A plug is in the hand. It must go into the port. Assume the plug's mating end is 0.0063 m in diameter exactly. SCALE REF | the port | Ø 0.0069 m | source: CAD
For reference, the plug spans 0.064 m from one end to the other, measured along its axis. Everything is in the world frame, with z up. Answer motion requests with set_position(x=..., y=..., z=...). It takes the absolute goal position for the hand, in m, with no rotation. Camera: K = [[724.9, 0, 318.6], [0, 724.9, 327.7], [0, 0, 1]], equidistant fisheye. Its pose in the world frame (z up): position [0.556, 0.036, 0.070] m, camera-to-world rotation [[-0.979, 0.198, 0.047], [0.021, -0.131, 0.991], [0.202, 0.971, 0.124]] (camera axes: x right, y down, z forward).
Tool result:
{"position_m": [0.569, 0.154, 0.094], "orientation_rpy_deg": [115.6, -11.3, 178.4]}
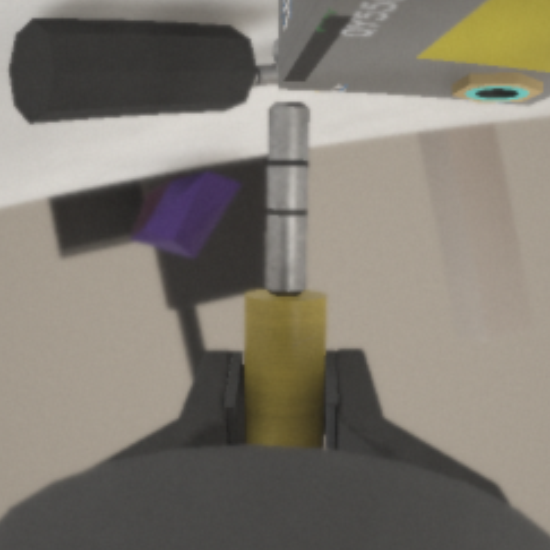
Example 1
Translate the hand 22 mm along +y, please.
set_position(x=0.569, y=0.176, z=0.094)
